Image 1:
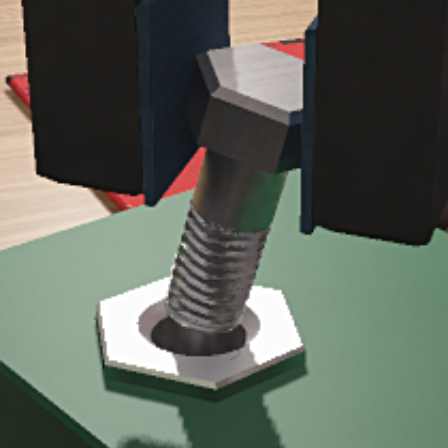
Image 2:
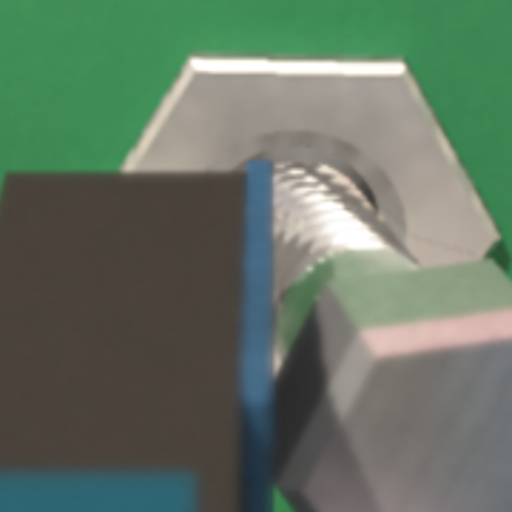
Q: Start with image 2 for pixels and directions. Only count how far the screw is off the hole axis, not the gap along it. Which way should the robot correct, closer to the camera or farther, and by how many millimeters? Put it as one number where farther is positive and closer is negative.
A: +0.8 mm
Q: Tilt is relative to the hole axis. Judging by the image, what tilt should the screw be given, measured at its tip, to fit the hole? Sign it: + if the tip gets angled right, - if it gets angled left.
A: 14°
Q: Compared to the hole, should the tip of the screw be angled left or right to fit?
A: Right.
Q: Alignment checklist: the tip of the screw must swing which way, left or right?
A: right
